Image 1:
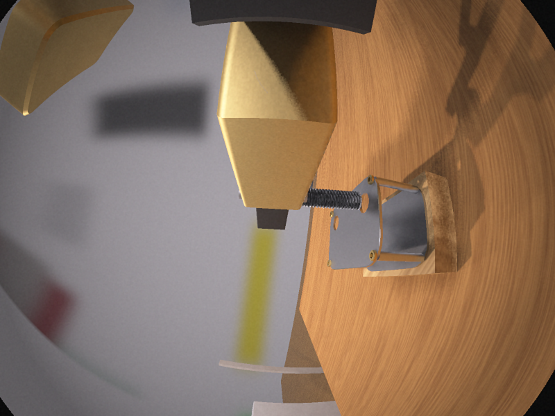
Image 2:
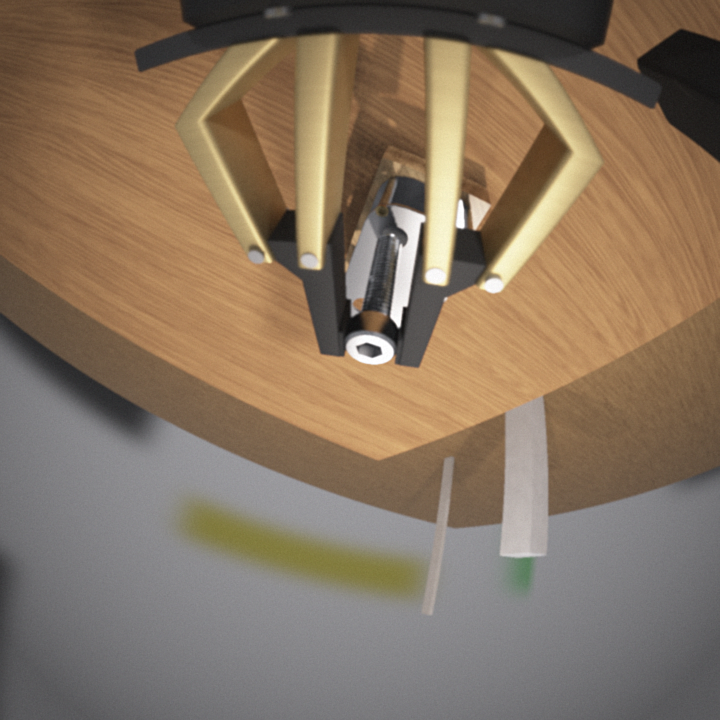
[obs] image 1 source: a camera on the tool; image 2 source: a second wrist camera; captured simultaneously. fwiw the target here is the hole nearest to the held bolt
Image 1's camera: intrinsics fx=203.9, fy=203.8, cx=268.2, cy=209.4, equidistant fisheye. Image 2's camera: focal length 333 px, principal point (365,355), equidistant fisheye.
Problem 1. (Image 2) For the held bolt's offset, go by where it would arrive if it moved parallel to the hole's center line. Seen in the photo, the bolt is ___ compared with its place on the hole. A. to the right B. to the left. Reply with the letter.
B
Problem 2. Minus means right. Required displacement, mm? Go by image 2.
-2 mm
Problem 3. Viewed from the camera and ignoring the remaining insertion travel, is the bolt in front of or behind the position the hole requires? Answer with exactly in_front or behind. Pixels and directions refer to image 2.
behind
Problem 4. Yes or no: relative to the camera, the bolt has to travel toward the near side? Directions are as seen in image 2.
Yes
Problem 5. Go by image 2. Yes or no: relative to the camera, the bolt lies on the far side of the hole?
Yes
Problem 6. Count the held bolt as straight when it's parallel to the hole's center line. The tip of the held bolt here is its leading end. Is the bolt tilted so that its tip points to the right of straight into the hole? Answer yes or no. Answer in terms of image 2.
no
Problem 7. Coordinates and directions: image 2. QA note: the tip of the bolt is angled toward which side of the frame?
Left
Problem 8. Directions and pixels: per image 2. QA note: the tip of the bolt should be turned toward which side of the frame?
Right
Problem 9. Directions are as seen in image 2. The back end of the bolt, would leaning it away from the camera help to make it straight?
No
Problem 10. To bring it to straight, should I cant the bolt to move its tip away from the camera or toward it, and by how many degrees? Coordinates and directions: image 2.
Tip away from the camera, 3°
